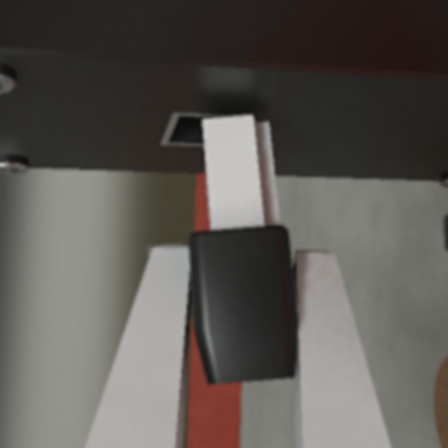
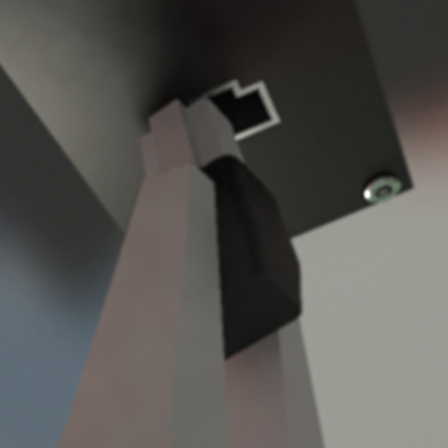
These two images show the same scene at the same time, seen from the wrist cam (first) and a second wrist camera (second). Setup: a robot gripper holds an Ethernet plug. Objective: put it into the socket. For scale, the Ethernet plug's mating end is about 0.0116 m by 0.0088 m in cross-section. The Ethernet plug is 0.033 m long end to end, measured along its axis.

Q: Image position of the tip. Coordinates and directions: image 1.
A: (228, 129)
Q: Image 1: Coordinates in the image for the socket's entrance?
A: (197, 130)
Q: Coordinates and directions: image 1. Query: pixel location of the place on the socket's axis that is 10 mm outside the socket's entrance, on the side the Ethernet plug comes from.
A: (198, 197)
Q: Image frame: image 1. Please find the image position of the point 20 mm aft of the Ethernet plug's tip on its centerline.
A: (241, 276)
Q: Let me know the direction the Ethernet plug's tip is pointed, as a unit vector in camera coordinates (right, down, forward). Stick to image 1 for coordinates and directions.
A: [-0.08, -0.93, 0.35]
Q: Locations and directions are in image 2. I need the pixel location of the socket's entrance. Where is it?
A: (227, 120)
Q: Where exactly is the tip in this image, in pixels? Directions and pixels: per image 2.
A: (184, 130)
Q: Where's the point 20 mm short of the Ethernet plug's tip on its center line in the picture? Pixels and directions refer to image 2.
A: (212, 234)
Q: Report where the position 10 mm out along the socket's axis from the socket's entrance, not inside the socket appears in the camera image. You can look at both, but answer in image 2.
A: (244, 169)
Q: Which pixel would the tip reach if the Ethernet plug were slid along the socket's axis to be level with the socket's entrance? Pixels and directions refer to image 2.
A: (182, 122)
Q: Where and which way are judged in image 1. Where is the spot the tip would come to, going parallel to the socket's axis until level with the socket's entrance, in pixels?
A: (228, 117)
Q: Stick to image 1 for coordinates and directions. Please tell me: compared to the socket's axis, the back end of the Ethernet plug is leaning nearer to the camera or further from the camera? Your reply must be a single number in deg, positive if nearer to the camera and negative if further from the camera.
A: -1
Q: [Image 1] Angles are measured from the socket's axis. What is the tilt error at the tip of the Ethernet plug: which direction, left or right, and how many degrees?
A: Left, 3°
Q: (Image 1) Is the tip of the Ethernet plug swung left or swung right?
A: It's swung left.
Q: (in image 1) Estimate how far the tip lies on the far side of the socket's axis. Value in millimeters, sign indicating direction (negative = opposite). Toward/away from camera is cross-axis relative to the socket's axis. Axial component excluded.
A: -5.2
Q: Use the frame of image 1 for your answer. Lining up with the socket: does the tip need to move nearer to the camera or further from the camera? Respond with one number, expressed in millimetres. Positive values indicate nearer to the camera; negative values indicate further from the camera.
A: -5.2
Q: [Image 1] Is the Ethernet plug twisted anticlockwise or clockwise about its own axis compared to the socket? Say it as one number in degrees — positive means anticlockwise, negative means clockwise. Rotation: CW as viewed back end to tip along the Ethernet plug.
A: 12
